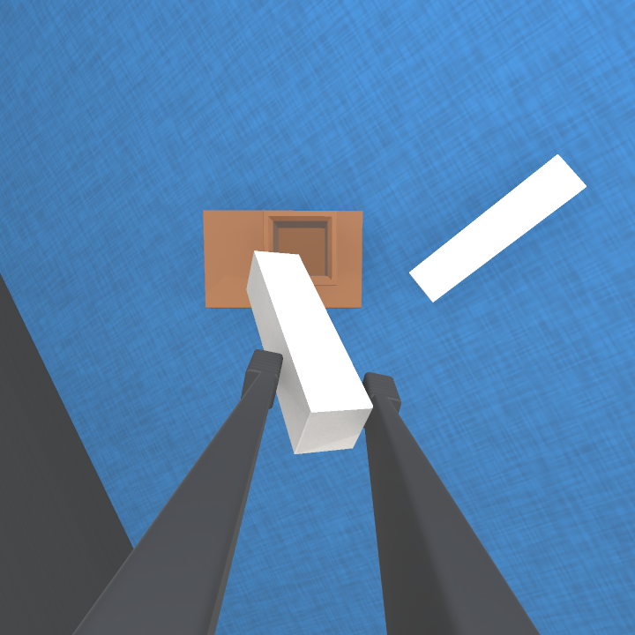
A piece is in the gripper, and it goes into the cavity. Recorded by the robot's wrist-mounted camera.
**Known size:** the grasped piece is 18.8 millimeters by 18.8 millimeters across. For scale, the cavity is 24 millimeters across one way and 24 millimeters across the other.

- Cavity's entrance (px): (300, 248)
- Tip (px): (272, 271)
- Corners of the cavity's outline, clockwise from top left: (272, 220), (327, 220), (327, 276), (272, 276)
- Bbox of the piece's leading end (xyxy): [246, 250, 298, 291]
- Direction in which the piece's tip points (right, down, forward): [-0.29, -0.63, 0.72]
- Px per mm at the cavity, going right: 2.3
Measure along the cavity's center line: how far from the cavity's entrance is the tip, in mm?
Can't tell exactly when looking along the axis: probably 0 to 18 mm. A look from the side would settle it.
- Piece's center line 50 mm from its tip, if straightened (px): (258, 272)
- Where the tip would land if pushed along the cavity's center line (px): (273, 271)
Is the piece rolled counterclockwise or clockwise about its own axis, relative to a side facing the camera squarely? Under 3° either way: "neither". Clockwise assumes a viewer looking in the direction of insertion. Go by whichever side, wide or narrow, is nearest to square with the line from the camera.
Clockwise
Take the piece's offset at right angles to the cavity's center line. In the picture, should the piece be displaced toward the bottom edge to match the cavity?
No
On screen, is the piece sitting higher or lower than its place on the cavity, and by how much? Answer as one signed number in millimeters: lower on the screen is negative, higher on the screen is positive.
-10 mm
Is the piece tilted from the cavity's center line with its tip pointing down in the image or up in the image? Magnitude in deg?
Up, 33°
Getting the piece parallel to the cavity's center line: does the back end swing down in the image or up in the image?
Up
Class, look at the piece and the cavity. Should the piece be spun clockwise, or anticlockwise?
anticlockwise
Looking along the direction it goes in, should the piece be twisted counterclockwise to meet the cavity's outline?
Yes.
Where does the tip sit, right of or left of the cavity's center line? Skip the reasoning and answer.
Left
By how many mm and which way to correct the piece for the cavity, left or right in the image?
12 mm right
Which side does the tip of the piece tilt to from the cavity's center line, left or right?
Left
